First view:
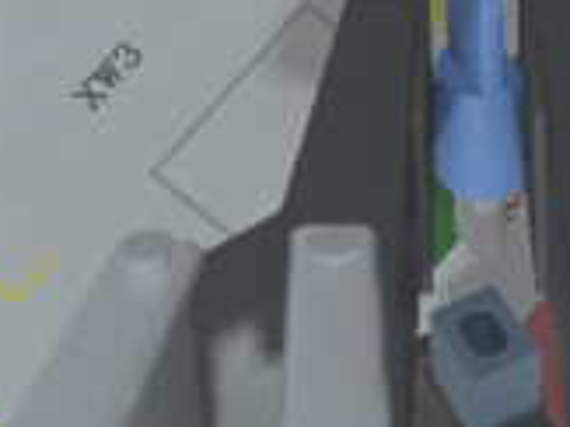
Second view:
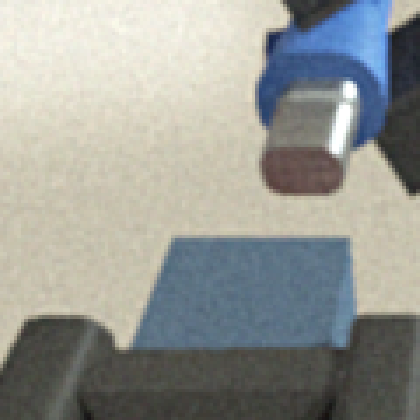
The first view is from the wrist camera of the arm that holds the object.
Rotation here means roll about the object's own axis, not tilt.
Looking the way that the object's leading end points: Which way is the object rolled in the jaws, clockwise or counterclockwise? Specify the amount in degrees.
28° counterclockwise
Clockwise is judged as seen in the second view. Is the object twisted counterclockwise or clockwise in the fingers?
clockwise
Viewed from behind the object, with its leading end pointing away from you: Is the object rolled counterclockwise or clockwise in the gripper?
counterclockwise
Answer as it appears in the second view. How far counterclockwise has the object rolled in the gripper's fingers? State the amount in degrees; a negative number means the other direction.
-28
